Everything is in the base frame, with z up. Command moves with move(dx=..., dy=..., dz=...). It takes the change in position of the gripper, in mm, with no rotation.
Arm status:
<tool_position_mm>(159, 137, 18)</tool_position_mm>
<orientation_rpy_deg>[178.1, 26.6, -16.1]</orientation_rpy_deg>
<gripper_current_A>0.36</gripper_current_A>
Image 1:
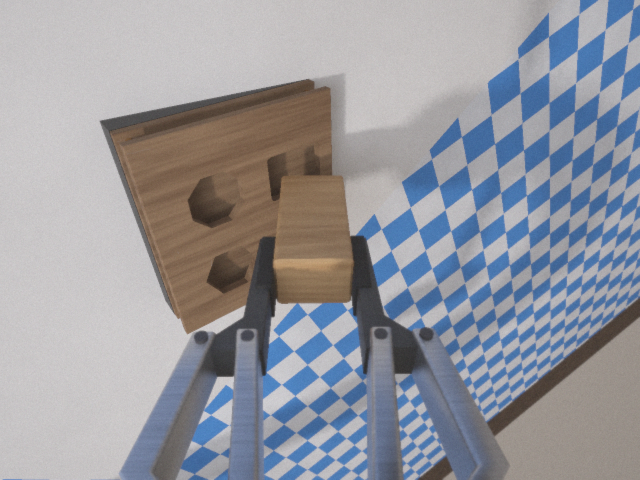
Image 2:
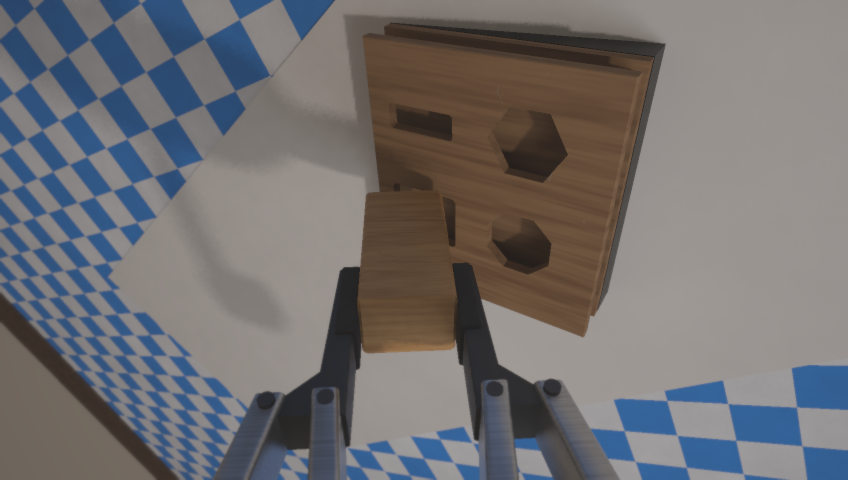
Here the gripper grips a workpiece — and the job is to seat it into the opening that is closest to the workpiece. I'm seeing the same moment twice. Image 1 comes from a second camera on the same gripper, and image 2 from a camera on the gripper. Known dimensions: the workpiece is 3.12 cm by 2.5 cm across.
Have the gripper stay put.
move(dx=0, dy=0, dz=0)
